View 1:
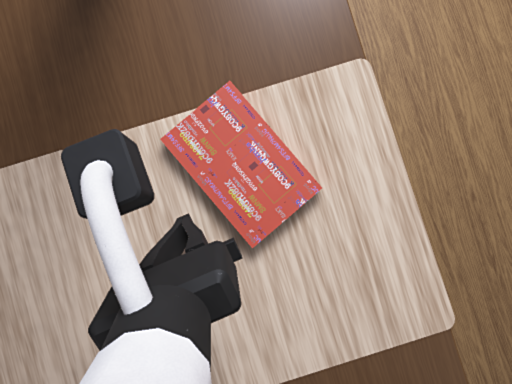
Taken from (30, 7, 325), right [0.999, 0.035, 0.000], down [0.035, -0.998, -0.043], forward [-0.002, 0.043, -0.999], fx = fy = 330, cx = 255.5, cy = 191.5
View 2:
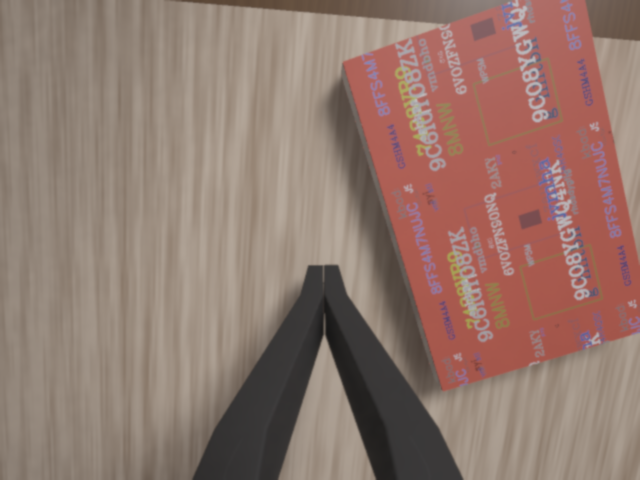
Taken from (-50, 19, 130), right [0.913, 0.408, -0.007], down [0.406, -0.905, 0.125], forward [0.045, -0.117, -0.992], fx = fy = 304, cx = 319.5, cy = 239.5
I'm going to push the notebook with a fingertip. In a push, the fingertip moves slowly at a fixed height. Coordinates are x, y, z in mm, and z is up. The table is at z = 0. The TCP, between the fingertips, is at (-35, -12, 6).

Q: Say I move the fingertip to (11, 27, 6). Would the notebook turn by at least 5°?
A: Yes.

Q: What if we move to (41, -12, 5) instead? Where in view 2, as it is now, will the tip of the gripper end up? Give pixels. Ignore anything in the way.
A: (485, 354)
